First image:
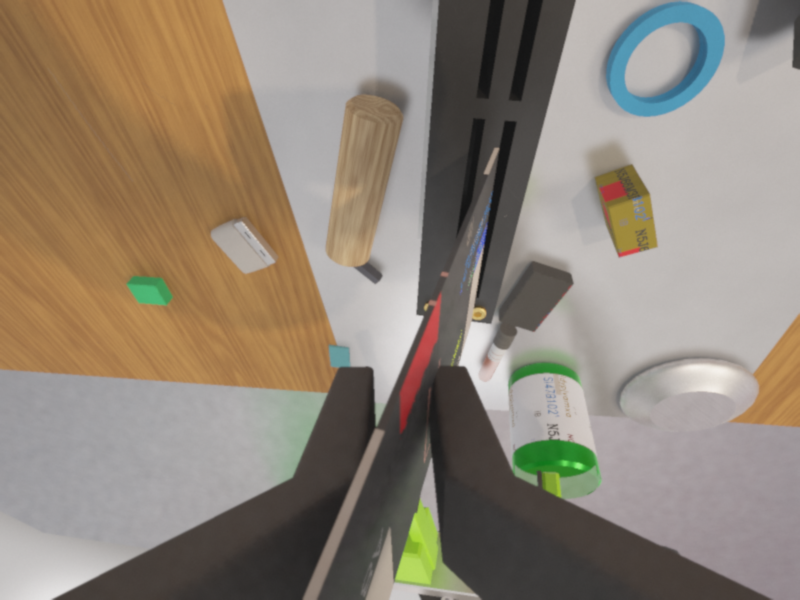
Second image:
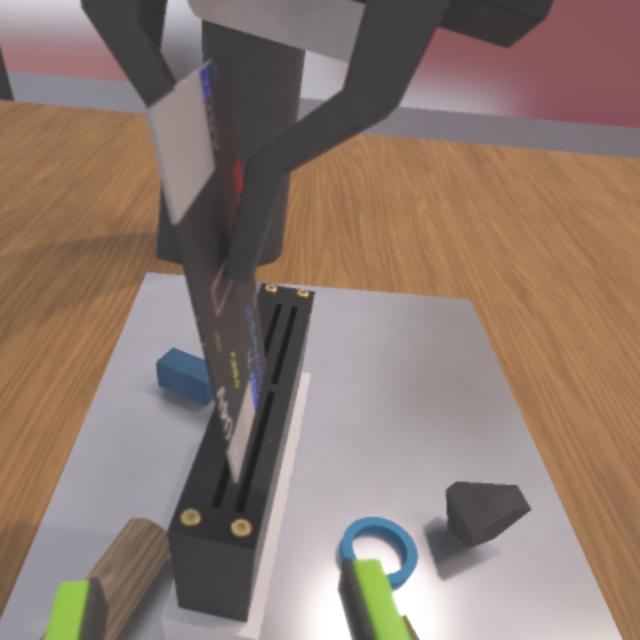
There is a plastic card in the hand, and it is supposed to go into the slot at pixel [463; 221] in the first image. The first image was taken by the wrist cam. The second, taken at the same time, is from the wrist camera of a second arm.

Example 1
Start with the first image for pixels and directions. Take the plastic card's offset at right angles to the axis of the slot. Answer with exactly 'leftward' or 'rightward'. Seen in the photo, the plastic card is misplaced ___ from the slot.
rightward
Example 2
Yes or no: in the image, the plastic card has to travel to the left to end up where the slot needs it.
Yes
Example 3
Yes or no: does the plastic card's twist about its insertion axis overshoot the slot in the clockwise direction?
No
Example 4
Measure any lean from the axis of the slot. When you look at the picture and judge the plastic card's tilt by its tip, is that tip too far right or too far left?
The tip is too far right.
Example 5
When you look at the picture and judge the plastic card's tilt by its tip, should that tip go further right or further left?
The tip should go further left.
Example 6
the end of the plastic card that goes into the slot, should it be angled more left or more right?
left
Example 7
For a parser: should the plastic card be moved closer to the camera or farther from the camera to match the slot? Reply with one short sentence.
It should be moved closer to the camera.
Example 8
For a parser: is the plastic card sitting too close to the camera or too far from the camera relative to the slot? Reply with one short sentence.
It is too far from the camera.
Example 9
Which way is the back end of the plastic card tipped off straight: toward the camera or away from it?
The back end is tipped toward the camera.
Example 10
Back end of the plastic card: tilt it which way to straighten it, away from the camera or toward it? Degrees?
Away from the camera, 2.0°
